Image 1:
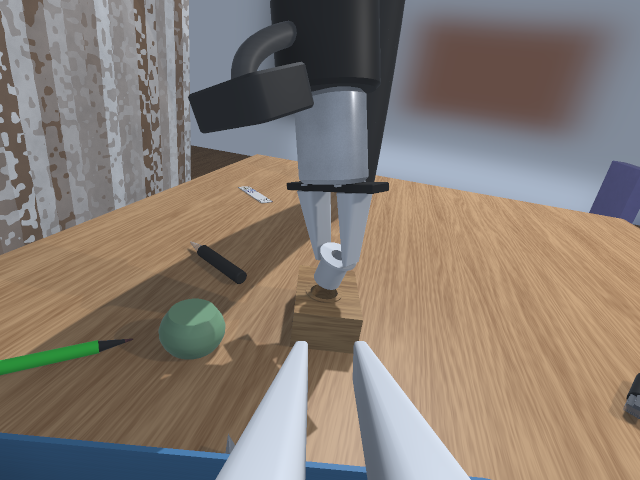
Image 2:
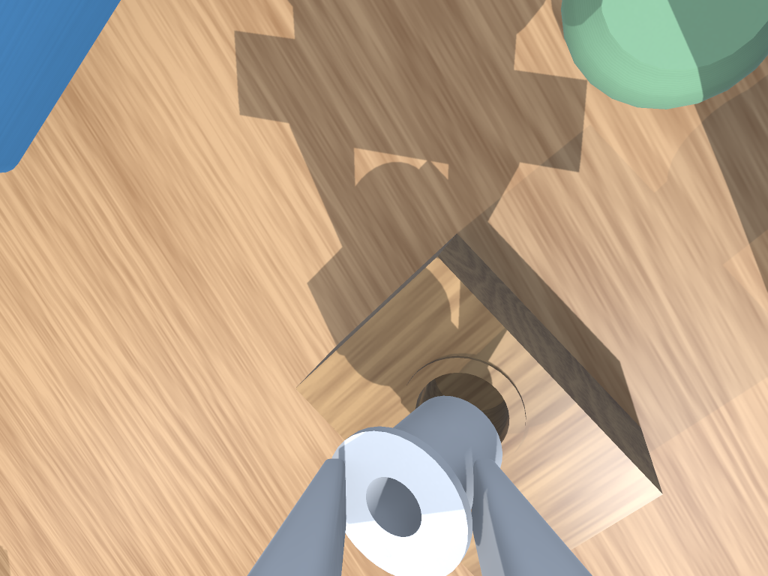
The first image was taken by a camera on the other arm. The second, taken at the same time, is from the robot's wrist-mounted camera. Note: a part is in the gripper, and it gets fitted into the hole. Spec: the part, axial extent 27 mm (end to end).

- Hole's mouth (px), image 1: [324, 291]
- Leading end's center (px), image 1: [326, 279]
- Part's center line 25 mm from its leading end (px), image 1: [337, 256]
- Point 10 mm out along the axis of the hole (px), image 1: [325, 281]
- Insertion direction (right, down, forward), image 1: [-0.12, 0.91, 0.39]
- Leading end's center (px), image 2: [454, 443]
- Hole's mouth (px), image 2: [461, 416]
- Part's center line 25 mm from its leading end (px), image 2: [397, 501]
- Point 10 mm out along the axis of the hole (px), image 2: [455, 436]
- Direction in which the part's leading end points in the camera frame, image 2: [0.53, -0.23, 0.82]
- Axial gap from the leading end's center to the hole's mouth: 11.1 mm
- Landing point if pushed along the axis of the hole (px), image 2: [461, 420]
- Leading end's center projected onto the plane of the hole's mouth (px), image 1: [325, 291]

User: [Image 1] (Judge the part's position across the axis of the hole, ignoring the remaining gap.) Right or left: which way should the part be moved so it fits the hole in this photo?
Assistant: left

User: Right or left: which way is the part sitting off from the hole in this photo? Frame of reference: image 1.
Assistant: right

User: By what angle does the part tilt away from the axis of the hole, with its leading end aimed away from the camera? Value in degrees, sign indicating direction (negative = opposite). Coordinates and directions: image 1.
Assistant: 10.9

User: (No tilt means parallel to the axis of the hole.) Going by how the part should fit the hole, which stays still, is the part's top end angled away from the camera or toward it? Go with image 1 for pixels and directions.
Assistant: The top end is angled 10.9 degrees toward the camera.

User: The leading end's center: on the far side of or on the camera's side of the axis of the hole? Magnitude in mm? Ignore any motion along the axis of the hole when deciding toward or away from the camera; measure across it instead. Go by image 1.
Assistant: Far side, 0.7 mm

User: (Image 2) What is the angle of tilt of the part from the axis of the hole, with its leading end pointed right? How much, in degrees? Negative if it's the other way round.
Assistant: 16.5

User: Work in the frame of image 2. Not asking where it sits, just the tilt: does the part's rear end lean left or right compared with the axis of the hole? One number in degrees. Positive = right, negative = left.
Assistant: -16.5
